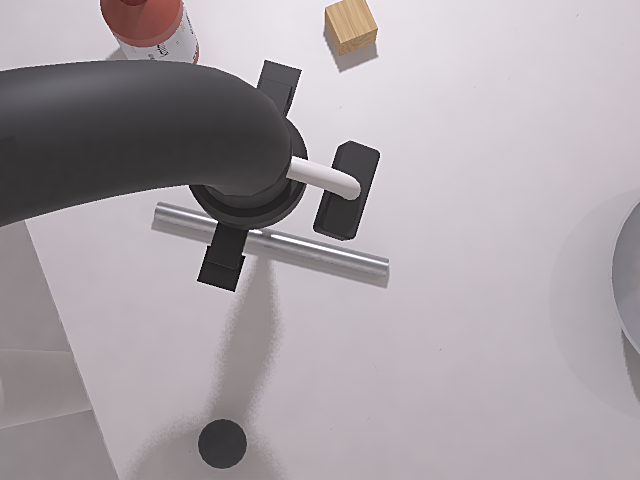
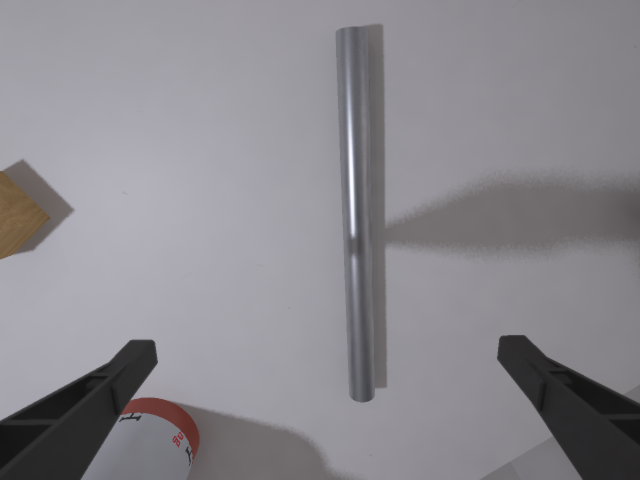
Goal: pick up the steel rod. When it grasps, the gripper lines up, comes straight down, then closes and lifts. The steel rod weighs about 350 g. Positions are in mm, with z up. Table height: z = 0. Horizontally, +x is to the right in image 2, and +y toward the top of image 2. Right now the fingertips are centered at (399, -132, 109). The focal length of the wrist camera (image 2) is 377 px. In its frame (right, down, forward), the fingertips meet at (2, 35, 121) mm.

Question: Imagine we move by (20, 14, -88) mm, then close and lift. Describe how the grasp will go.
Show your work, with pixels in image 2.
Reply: Open fingertips: (261, 240) and (464, 237)
Their height above the table: 22 mm
Way in: clear.
Between the pads: nothing. They close 5 mm short of it.
Answer: The fingers miss it, and close on air.

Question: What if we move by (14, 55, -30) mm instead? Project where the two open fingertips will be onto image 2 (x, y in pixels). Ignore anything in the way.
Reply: (215, 170) and (518, 164)

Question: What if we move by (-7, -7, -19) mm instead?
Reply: (160, 340) and (452, 336)

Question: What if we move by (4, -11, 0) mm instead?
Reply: (171, 380) and (504, 377)

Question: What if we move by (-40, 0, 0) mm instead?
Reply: (34, 351) and (372, 347)

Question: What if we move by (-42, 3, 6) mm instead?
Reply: (10, 352) and (366, 348)

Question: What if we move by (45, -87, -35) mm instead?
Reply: (305, 477) and (538, 475)
